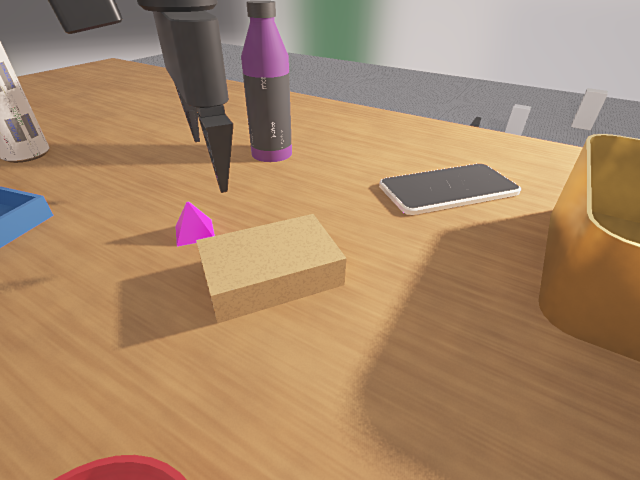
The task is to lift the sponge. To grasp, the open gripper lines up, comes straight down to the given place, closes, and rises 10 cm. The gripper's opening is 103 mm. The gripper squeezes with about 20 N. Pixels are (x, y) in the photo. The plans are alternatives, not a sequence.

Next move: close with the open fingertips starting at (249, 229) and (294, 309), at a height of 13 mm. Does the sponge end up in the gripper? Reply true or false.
true

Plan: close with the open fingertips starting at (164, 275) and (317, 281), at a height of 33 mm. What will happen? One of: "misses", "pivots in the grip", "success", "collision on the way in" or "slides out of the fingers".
misses

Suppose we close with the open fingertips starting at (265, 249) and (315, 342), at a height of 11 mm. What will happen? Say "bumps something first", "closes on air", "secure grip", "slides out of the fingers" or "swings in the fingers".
bumps something first

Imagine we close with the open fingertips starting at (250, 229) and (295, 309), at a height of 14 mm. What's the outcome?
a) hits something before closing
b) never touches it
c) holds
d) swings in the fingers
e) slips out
c

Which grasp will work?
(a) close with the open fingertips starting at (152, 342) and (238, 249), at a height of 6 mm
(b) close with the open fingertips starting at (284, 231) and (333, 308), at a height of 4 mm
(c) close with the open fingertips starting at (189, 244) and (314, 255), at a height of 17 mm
(b)

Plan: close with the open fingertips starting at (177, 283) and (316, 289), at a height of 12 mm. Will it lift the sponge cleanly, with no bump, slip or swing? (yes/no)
no
